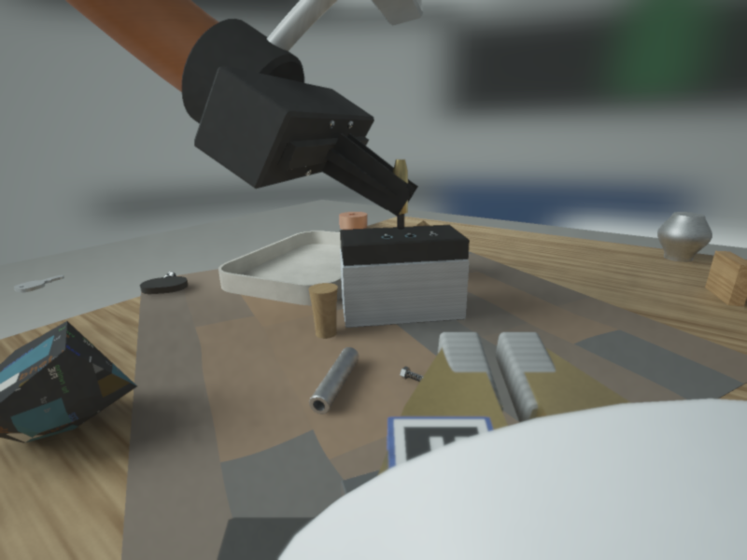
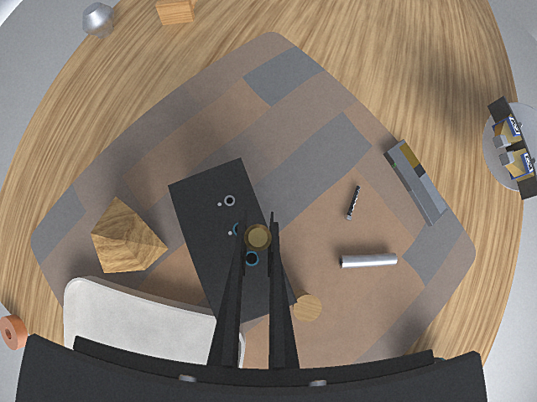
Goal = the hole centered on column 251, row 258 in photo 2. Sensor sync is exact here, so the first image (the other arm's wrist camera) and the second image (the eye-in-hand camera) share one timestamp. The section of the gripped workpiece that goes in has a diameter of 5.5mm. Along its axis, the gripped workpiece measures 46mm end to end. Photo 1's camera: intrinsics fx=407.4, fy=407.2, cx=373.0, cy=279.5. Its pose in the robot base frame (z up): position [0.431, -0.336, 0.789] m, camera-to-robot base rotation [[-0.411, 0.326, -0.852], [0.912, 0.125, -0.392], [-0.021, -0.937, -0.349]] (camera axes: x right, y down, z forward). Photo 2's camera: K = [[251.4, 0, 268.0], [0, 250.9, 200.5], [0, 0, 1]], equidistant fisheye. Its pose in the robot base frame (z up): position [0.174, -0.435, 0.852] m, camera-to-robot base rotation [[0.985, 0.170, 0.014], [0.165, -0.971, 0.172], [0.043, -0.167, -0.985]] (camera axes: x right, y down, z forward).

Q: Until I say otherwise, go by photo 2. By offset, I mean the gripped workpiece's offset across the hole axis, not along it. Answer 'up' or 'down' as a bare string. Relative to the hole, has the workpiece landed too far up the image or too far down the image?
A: up
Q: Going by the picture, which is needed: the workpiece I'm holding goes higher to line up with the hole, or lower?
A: lower
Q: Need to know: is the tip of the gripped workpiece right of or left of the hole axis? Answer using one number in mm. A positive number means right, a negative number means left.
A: 3
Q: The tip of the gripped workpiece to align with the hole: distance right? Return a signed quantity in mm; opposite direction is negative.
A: -3
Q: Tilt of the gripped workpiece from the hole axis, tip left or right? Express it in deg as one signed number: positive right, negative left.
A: 0.0
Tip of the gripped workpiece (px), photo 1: (400, 228)
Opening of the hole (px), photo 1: (387, 237)
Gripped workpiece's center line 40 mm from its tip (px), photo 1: (400, 168)
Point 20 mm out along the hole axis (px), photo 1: (386, 208)
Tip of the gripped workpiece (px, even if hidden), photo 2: (257, 238)
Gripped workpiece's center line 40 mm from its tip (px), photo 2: (257, 237)
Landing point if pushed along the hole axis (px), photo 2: (257, 238)
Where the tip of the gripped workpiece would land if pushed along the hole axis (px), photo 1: (400, 238)
